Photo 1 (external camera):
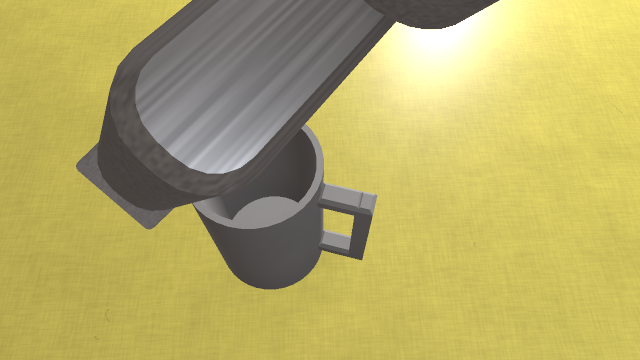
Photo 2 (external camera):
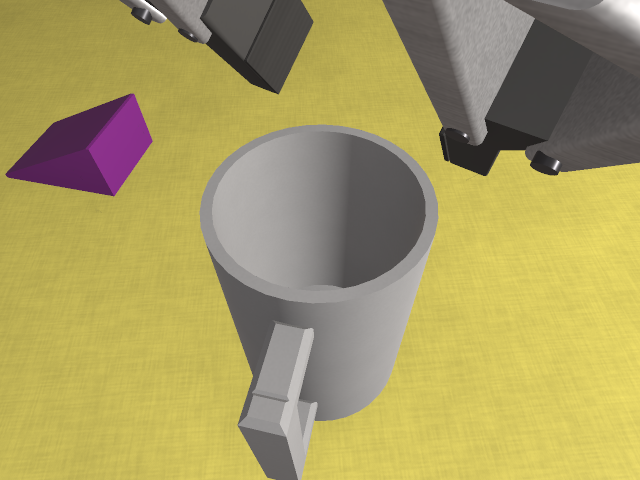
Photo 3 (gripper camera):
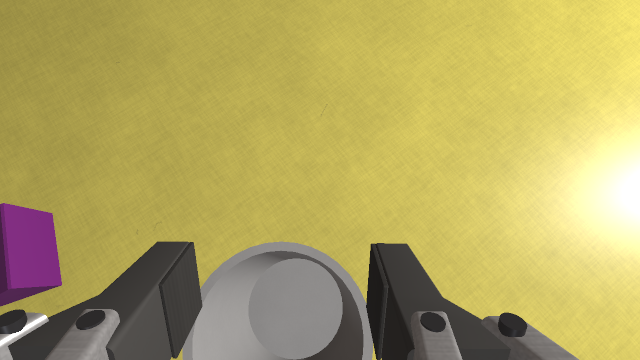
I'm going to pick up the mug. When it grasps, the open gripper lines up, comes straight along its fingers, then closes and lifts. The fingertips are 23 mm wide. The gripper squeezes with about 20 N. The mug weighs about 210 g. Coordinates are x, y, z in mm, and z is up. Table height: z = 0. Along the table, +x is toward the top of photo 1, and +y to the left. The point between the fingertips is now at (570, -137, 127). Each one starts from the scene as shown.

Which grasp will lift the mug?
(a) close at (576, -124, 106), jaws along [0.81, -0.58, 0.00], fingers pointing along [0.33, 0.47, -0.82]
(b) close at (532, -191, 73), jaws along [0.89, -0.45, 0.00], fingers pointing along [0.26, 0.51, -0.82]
(b)

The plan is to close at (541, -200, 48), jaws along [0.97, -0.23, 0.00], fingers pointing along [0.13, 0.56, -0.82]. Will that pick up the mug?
Yes

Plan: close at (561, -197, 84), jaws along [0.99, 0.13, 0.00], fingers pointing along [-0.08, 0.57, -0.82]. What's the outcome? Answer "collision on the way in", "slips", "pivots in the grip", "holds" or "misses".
collision on the way in

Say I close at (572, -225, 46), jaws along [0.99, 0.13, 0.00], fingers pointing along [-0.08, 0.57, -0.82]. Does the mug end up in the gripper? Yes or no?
No

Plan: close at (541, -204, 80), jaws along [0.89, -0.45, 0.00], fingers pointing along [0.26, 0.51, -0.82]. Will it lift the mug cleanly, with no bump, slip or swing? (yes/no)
yes

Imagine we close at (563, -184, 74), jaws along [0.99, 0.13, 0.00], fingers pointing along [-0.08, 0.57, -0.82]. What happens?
A finger hits the mug on the way in.

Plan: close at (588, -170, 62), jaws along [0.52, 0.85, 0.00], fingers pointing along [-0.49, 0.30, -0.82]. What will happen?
A finger catches its edge, and pushes it aside.

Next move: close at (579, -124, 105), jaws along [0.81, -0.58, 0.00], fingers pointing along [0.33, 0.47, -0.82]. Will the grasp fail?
Yes

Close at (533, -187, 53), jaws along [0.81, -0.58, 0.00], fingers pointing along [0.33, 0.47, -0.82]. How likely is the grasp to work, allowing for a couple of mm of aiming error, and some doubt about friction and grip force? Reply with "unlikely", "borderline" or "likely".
borderline
